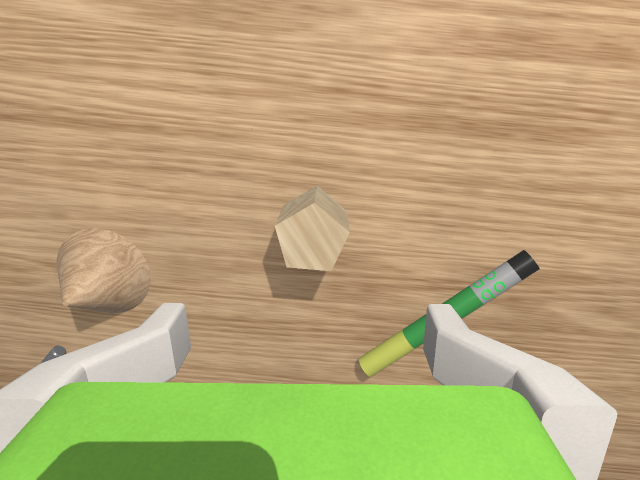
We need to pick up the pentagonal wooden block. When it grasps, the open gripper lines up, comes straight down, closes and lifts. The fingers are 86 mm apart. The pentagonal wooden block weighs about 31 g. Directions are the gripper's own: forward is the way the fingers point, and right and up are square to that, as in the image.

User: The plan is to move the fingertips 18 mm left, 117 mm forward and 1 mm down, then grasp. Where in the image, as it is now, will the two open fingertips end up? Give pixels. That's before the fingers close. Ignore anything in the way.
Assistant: (221, 225) and (356, 225)

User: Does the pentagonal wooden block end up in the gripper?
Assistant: Yes.
